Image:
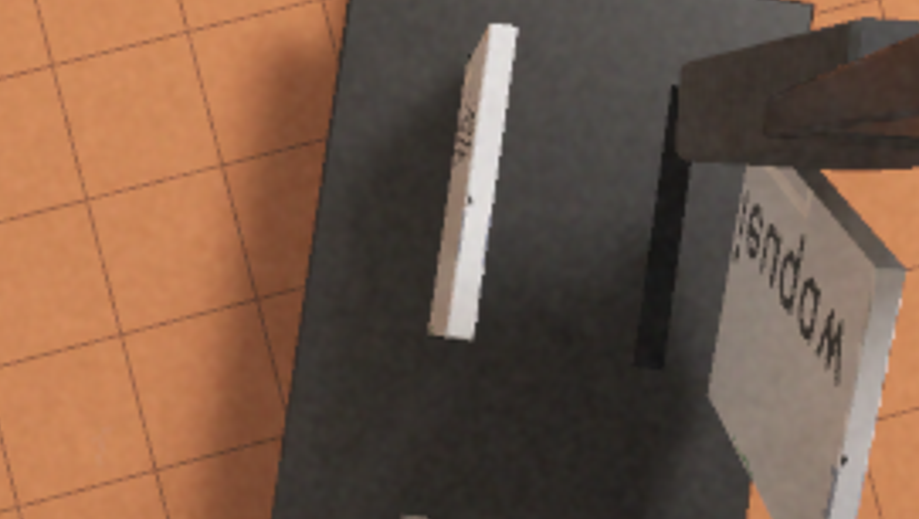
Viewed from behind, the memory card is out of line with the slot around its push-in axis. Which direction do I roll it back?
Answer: Clockwise
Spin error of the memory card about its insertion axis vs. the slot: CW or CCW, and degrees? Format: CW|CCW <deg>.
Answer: CCW 4
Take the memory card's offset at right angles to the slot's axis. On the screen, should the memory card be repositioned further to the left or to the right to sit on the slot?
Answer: It should be repositioned further to the left.
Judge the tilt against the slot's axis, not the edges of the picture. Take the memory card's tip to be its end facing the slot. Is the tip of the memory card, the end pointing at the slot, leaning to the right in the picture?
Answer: No
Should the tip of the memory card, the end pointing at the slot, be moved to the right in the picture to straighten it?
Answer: Yes
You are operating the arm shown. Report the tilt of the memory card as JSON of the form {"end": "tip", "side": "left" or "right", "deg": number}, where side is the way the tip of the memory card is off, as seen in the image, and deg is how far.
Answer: {"end": "tip", "side": "left", "deg": 2}
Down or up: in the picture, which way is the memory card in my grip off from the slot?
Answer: down
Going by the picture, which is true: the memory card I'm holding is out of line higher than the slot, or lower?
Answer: lower
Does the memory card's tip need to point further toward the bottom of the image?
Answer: Yes
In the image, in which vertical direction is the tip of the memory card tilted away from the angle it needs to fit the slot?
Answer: Up
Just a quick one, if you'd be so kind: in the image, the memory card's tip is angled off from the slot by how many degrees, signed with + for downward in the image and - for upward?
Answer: -23°
